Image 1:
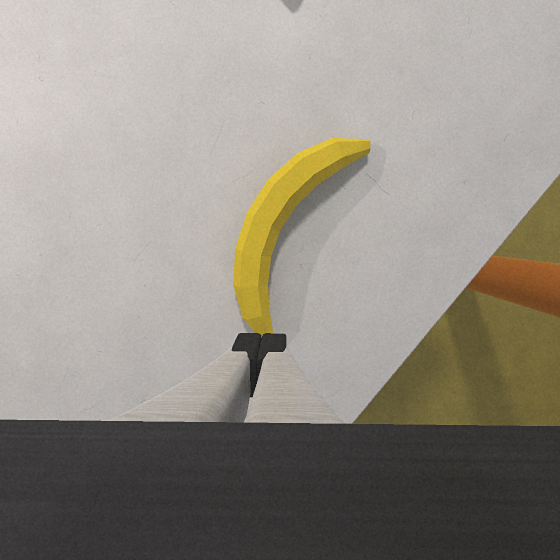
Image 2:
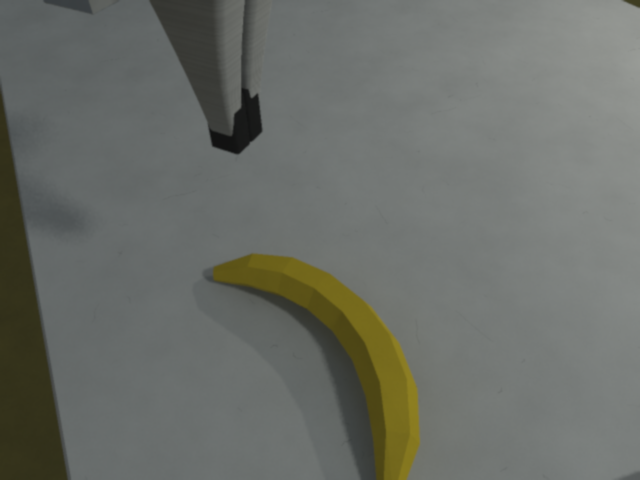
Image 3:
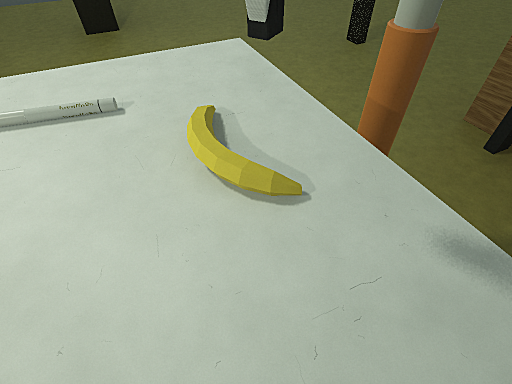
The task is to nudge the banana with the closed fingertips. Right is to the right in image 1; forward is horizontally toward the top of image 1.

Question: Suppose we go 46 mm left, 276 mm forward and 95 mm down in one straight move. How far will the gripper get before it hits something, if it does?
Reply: All the way
